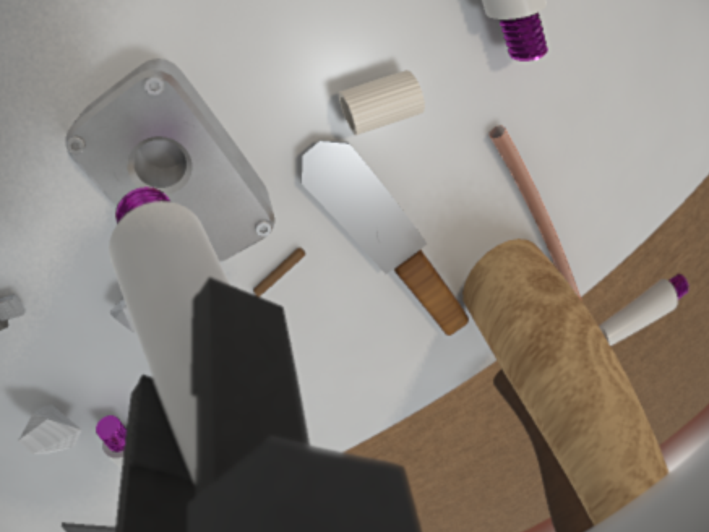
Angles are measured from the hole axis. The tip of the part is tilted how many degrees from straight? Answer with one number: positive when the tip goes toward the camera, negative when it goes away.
-5.8°
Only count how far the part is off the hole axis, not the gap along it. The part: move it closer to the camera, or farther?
Closer
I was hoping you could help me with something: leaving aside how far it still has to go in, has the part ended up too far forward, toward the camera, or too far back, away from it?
back
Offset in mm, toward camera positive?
-3 mm
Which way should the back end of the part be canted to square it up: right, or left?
It should be canted left.
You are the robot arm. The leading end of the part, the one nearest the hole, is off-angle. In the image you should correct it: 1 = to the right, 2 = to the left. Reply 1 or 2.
1
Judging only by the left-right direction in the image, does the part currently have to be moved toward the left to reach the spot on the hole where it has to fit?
No
